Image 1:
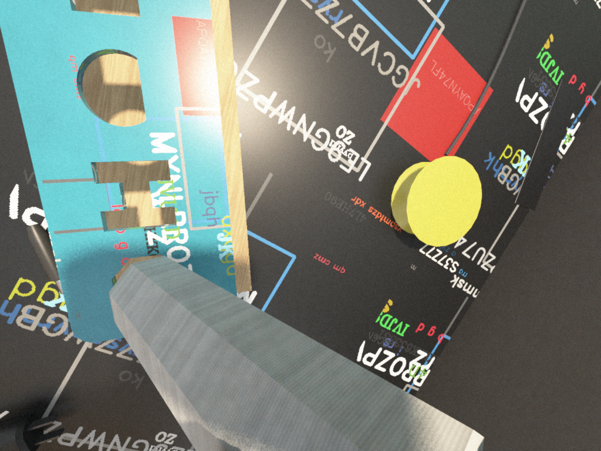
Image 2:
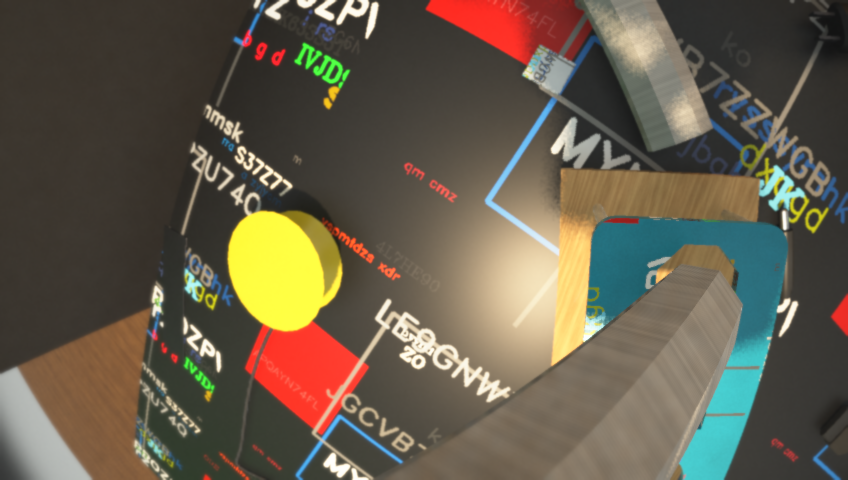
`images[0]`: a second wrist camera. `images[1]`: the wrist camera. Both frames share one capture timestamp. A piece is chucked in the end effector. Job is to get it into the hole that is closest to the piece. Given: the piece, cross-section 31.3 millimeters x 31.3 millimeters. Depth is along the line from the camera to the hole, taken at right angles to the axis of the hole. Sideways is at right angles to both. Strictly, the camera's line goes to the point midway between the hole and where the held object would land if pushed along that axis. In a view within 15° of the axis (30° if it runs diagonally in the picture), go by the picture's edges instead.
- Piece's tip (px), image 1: [154, 293]
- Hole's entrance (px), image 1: [151, 287]
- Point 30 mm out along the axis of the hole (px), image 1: [133, 319]
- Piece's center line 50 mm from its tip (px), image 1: [208, 342]
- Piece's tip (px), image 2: [693, 314]
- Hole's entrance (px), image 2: [696, 289]
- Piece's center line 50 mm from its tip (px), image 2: [639, 385]
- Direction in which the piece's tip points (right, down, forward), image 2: [0.74, -0.17, 0.65]
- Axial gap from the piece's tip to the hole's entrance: 16 mm
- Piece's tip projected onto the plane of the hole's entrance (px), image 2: [682, 297]
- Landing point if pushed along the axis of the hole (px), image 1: [161, 279]

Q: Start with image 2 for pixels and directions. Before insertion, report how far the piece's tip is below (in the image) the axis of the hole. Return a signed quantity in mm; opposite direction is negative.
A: 3

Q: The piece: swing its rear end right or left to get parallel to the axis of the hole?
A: Right

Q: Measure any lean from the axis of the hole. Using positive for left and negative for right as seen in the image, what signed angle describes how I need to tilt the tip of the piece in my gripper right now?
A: 29°
